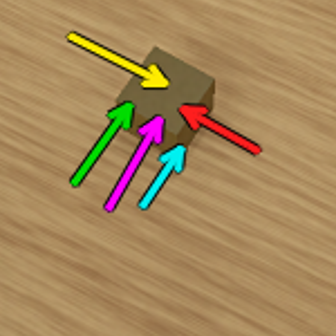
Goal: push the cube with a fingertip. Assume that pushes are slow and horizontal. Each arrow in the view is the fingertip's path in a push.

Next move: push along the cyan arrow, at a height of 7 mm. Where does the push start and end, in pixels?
From [143, 205] to [180, 149]

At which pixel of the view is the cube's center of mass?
[166, 104]

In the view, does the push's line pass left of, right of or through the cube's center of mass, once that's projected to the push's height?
Right of it

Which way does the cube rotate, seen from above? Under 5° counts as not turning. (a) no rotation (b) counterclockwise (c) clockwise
b
